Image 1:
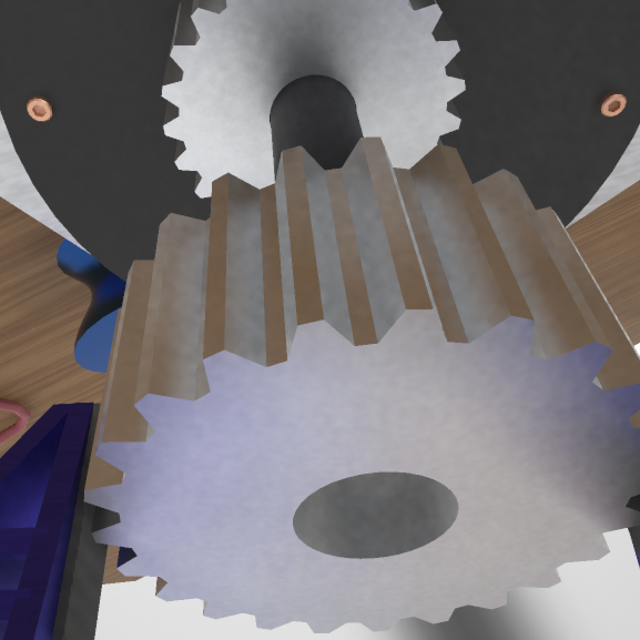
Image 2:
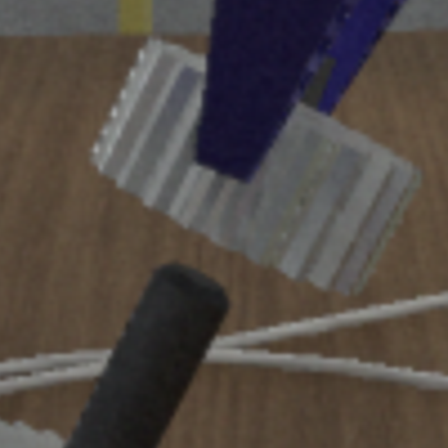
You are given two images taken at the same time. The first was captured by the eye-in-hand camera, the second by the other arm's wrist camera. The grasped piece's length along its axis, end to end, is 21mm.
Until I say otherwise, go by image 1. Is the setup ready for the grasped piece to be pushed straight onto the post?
Yes. It's lined up and straight, so guide it straight on.
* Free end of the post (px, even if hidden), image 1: (340, 282)
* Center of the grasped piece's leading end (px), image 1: (347, 343)
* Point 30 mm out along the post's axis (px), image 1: (378, 508)
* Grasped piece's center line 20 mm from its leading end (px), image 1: (373, 508)
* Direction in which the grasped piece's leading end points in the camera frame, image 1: [-0.04, -0.70, 0.71]
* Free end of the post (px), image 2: (198, 276)
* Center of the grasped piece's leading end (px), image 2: (224, 222)
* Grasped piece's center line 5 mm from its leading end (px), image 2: (239, 194)
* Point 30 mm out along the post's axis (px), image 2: (283, 110)
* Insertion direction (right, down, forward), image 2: [-0.43, 0.88, 0.20]
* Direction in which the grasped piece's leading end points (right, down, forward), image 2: [-0.43, 0.88, 0.20]
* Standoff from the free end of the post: 9.8 mm
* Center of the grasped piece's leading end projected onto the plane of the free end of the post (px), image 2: (197, 275)
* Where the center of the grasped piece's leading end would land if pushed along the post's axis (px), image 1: (337, 284)
